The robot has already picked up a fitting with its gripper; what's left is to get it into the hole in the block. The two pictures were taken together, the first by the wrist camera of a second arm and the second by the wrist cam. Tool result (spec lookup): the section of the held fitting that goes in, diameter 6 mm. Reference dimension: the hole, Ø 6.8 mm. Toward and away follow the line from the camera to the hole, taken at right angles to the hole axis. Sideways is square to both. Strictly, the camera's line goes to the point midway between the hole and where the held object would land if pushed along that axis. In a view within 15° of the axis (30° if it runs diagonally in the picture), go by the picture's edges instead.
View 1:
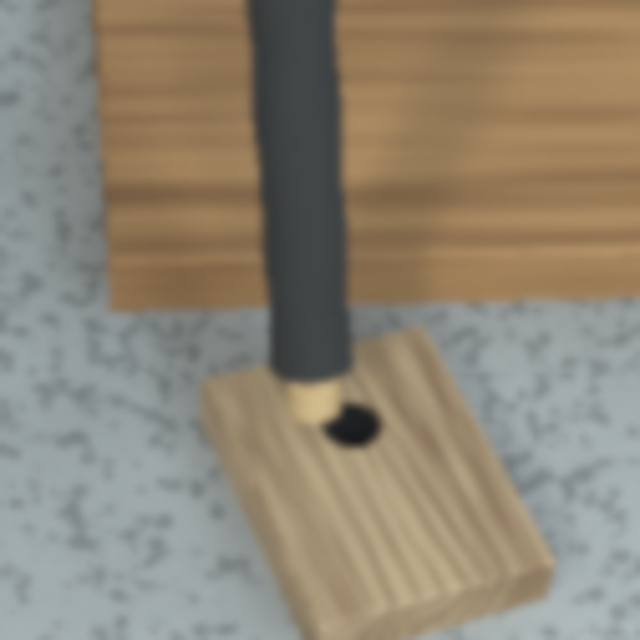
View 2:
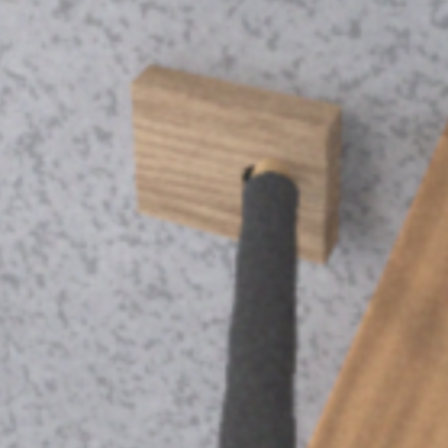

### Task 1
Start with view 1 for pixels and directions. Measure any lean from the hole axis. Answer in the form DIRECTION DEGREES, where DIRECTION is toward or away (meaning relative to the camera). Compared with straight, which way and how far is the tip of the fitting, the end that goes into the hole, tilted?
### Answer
toward 18.1
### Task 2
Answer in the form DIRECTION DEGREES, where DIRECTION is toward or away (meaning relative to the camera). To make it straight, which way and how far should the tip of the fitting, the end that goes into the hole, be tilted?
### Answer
away 18.1
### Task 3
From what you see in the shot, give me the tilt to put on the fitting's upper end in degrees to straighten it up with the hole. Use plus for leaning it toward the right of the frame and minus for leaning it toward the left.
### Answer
8.1°
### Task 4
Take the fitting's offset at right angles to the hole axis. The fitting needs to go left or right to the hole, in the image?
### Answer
Right
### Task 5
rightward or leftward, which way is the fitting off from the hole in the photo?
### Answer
leftward
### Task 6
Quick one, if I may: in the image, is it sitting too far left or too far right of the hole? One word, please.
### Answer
left
